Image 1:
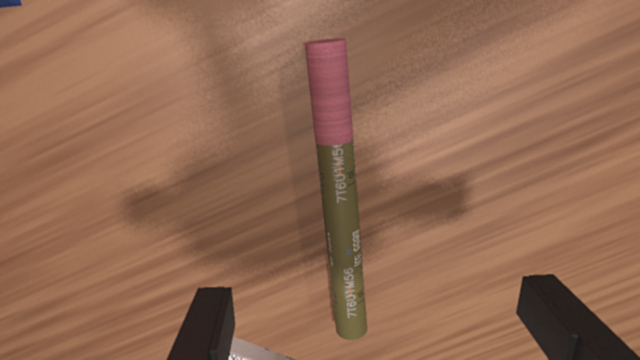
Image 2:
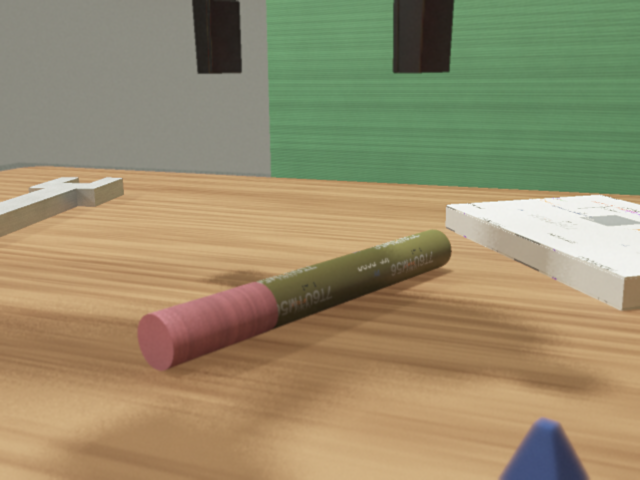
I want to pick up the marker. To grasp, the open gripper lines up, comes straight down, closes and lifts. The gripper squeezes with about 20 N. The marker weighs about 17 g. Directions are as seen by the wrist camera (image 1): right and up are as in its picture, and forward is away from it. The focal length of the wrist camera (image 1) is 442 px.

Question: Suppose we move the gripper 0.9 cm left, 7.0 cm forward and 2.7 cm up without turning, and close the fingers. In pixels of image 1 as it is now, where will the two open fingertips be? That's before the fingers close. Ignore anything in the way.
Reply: (245, 202) and (431, 196)

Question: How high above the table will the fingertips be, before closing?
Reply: 0.4 cm

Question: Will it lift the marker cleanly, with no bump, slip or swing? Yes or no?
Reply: Yes

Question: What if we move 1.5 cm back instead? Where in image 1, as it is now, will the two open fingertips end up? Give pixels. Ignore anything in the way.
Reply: (223, 320) and (543, 307)

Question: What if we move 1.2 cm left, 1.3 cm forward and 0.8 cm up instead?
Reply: (203, 270) and (464, 261)
